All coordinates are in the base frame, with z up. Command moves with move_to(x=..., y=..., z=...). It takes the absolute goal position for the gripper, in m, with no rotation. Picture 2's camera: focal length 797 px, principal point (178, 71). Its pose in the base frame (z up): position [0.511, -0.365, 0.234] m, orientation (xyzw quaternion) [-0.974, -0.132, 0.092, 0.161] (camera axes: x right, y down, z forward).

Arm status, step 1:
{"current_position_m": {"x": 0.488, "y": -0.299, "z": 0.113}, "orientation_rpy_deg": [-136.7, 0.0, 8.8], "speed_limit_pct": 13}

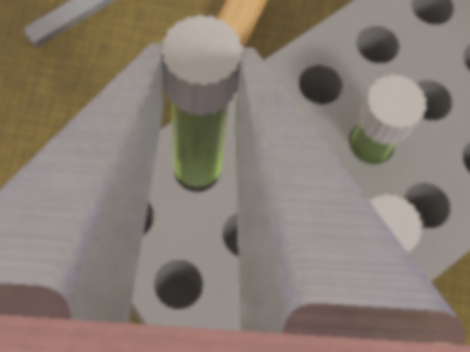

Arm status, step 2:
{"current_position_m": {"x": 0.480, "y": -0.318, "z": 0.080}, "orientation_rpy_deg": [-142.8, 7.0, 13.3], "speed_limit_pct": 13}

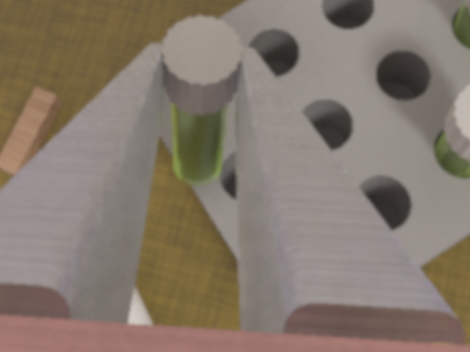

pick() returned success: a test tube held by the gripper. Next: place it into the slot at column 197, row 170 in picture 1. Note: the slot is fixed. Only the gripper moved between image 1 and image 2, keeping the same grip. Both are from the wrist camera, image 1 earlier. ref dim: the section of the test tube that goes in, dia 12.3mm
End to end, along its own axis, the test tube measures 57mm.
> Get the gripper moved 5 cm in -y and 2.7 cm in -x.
move_to(x=0.453, y=-0.368, z=0.080)
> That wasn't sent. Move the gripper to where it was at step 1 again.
move_to(x=0.488, y=-0.299, z=0.113)
